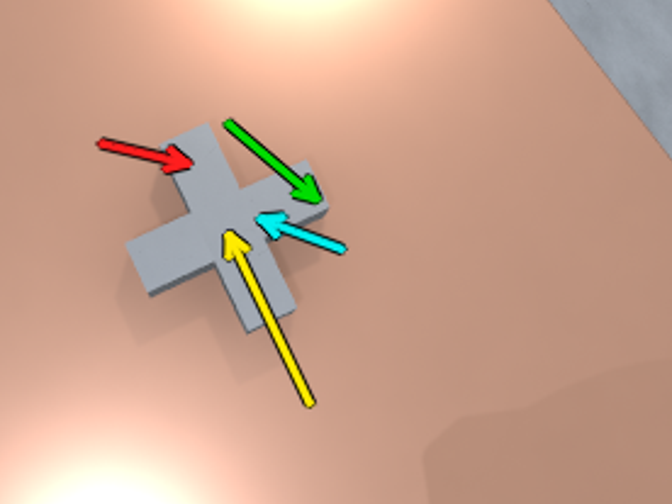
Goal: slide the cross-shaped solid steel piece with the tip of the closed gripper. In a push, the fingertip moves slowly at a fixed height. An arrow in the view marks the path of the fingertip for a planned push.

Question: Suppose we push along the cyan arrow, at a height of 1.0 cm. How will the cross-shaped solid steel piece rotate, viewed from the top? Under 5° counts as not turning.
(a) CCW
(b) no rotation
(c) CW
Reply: a
